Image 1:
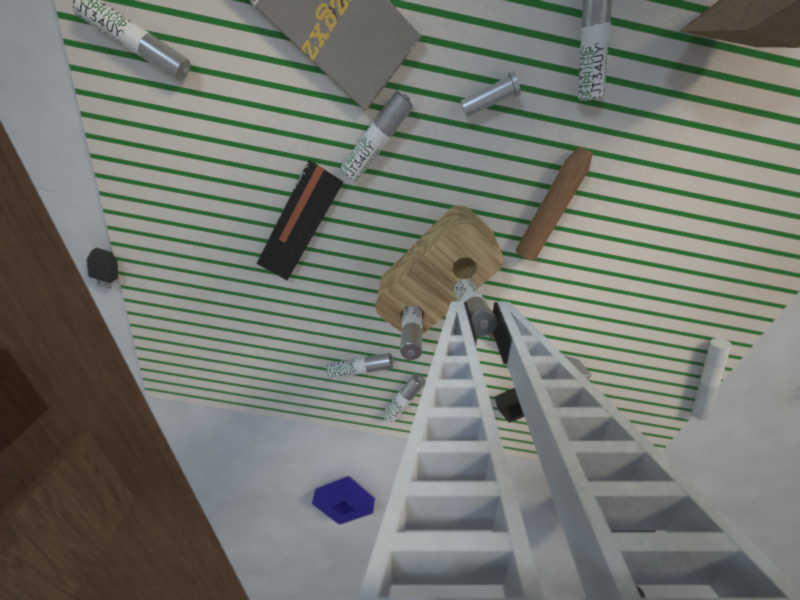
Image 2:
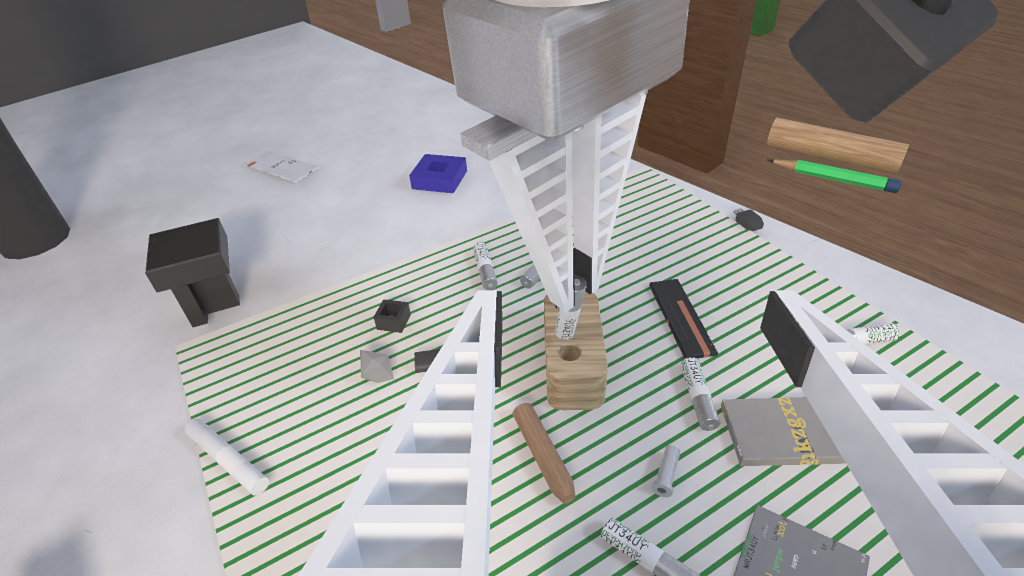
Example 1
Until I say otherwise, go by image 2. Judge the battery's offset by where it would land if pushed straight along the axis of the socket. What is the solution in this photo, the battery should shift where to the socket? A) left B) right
B

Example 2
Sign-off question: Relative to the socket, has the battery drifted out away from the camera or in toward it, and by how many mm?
Out away from the camera, 4 mm

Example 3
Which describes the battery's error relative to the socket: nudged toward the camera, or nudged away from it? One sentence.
It's nudged away from the camera.

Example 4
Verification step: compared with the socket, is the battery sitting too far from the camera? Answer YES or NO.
YES

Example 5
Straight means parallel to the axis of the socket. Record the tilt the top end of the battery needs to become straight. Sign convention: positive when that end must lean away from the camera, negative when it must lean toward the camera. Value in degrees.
11°

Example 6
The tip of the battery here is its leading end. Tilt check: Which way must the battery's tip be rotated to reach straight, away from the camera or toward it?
The tip must be rotated 11° toward the camera.

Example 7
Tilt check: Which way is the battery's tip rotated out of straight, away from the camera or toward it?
The tip is rotated 11° away from the camera.

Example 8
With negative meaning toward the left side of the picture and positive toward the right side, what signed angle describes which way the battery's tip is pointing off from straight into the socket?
-7°
